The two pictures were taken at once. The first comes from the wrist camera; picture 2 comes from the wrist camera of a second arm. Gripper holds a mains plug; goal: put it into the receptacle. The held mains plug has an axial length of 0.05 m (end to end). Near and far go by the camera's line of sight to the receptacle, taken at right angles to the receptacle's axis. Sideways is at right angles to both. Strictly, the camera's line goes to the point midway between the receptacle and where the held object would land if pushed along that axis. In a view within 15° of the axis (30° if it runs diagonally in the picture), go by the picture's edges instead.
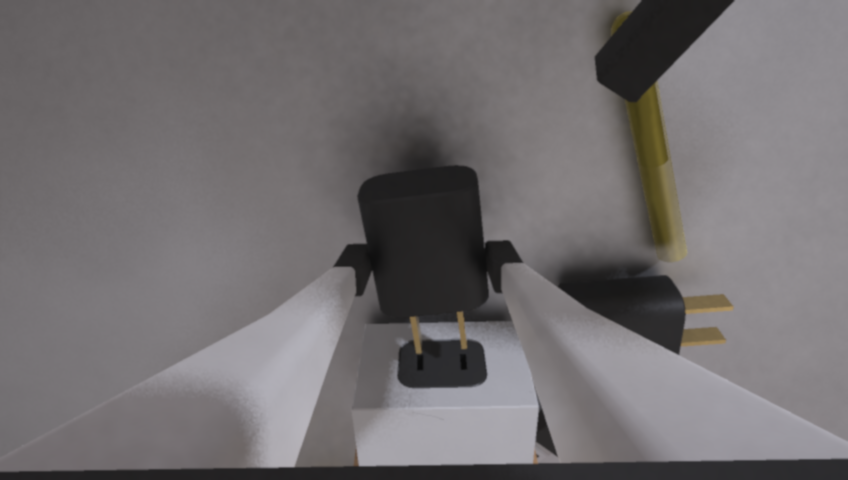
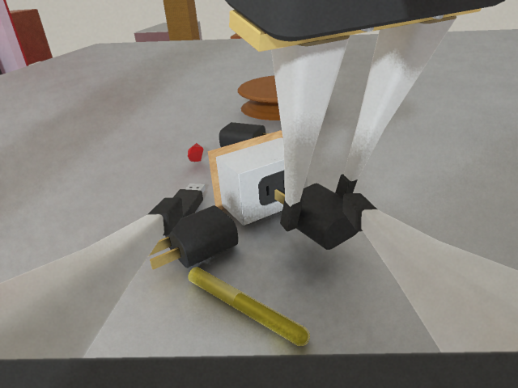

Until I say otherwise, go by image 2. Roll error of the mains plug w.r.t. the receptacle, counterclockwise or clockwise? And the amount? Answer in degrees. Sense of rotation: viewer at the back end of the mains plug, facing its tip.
0 deg
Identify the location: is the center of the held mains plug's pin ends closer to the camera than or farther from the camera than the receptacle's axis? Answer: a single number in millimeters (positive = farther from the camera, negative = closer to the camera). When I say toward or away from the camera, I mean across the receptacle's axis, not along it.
-1.2
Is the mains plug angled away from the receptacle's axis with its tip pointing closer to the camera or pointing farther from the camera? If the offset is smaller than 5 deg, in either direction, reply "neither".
closer
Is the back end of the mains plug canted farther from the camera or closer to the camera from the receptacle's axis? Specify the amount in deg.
6 deg farther
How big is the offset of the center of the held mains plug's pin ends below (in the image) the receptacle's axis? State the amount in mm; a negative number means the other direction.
-1.1
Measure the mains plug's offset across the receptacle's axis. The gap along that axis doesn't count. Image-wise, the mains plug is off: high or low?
High
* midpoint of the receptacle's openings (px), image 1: (441,362)
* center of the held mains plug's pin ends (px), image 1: (441,345)
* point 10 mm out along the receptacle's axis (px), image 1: (441,335)
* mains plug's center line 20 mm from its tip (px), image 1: (432,285)
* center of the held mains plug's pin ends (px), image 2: (283,190)
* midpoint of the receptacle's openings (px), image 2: (276,187)
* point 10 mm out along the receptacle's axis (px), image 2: (285,194)
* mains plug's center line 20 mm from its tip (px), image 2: (305,204)
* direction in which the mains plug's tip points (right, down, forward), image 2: [-0.60, -0.41, 0.68]
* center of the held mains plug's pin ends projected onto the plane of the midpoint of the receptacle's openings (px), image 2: (276,185)
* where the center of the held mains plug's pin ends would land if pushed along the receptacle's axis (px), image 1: (442,366)
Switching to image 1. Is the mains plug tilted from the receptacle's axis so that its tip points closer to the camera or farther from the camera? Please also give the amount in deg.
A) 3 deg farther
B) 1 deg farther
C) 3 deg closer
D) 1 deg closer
C
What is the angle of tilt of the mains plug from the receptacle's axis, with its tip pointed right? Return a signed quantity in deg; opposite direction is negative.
6
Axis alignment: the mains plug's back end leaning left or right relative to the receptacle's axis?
left
